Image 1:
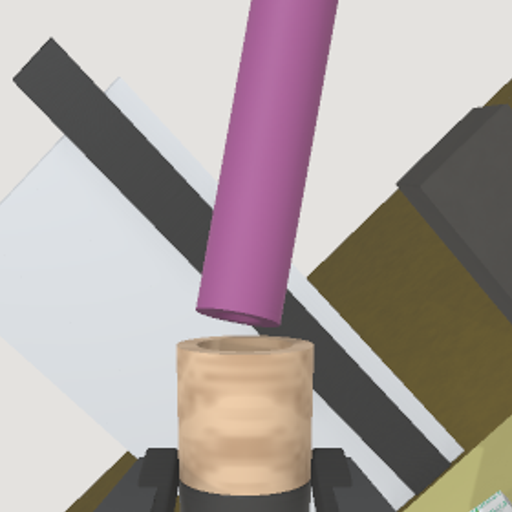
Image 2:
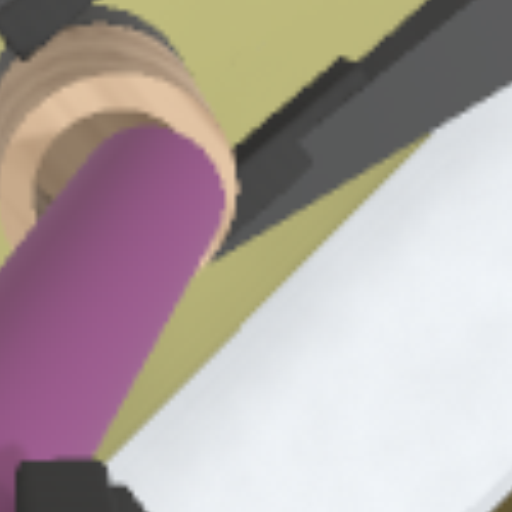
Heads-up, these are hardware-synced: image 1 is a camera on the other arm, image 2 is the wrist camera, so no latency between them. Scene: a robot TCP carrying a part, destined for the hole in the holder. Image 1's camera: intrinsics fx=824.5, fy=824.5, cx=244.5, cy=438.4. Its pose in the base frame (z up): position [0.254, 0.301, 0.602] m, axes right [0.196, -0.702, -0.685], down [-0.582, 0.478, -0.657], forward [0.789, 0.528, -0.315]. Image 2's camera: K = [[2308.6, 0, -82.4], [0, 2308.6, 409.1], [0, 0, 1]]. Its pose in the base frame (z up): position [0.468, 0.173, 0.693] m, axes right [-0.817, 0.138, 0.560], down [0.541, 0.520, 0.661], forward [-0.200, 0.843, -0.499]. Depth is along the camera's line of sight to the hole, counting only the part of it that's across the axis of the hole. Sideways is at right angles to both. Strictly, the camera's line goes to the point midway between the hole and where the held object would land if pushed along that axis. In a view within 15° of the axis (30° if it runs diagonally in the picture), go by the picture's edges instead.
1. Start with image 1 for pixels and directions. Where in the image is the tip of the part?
(237, 317)
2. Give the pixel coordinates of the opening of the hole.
(245, 344)
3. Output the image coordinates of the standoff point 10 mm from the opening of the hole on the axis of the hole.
(245, 291)
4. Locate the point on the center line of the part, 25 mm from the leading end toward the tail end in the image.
(261, 184)
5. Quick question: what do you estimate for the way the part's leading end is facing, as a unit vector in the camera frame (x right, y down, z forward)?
[-0.18, 0.98, 0.01]
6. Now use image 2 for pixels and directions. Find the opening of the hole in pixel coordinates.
(117, 191)
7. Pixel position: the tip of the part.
(150, 198)
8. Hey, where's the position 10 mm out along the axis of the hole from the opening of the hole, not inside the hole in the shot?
(126, 218)
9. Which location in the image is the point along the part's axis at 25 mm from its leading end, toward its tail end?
(101, 271)
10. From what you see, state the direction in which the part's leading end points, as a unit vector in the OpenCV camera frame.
[0.28, -0.36, 0.89]
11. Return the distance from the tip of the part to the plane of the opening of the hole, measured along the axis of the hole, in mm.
5 mm
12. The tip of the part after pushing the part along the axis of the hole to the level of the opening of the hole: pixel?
(144, 184)
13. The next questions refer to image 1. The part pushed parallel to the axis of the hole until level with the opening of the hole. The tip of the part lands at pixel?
(237, 346)
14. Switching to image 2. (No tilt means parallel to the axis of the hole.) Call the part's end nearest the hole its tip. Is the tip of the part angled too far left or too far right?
Too far right
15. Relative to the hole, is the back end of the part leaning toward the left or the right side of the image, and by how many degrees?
Toward the left side, 16 degrees
